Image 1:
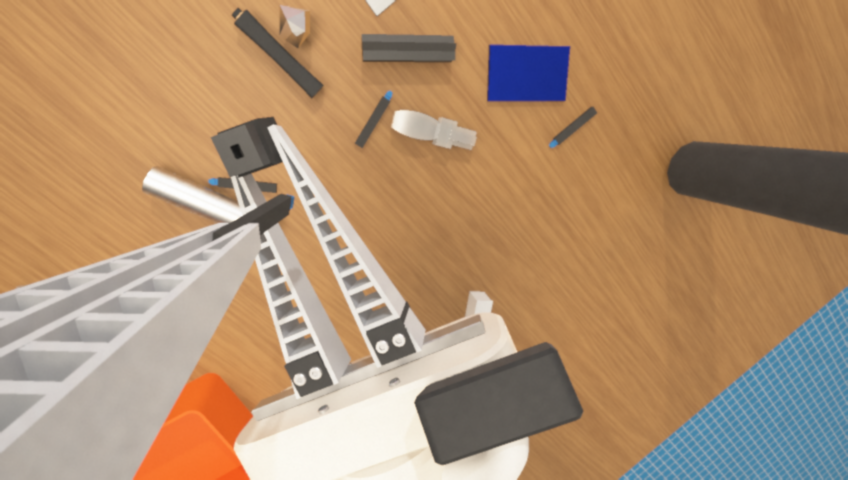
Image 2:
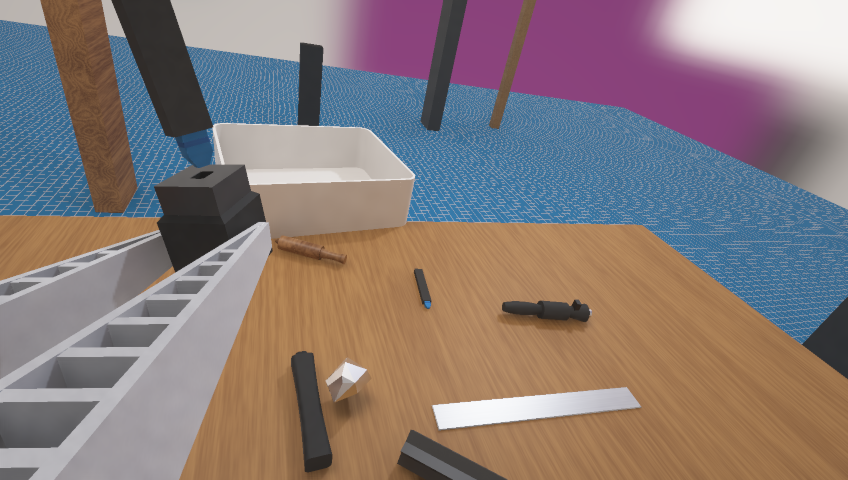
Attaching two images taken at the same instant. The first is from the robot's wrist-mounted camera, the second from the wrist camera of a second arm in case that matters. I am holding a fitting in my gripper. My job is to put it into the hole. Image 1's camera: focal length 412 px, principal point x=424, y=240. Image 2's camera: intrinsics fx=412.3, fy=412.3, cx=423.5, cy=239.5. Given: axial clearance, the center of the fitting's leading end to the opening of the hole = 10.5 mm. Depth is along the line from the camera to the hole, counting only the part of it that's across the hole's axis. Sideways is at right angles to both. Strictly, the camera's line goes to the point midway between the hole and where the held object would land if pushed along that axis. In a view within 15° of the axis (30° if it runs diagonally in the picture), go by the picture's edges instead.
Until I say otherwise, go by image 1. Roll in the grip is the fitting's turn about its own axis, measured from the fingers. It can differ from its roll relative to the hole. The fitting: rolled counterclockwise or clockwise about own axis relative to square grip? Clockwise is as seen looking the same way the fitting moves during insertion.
Clockwise
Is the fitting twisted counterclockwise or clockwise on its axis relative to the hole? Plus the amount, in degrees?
33 deg clockwise
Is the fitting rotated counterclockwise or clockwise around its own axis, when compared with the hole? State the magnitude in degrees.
33 deg clockwise
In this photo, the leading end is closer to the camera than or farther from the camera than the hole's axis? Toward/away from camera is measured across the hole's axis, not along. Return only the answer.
Closer
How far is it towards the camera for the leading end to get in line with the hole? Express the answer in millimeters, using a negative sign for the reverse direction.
-15.2
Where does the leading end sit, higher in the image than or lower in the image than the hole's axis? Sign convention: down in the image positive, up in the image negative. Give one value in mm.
24.5
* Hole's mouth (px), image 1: x=237, y=151
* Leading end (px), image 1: x=292, y=199
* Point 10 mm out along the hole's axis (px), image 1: x=224, y=154
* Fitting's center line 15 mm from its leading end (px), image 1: x=275, y=210
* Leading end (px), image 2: x=202, y=165
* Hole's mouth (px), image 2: x=202, y=174
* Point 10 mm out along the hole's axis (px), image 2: x=190, y=136
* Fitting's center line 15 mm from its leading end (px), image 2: x=172, y=84
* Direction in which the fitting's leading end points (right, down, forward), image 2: [0.10, 0.87, 0.48]
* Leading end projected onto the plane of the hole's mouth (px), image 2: x=217, y=214
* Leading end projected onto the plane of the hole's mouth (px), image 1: x=300, y=193
